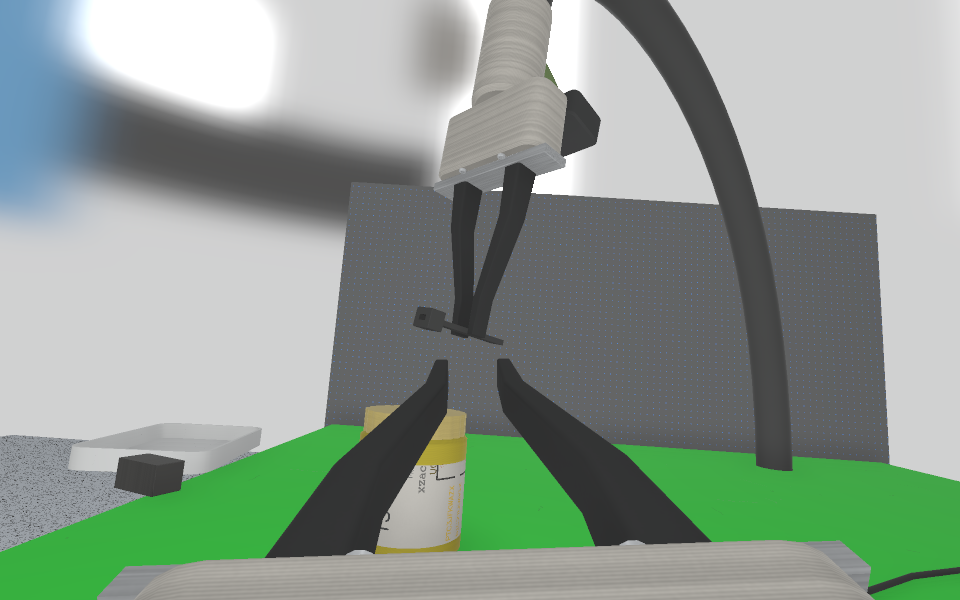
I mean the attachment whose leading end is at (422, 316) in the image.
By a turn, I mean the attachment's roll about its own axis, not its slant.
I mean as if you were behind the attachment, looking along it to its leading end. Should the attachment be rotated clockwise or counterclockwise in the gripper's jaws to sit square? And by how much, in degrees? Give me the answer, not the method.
clockwise, 6.3°
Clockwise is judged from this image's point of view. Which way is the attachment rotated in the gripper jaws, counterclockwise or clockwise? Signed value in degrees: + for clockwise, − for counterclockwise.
+6.3
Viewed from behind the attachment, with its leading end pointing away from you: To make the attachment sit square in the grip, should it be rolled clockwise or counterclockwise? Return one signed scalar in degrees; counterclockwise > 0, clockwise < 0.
-6.3
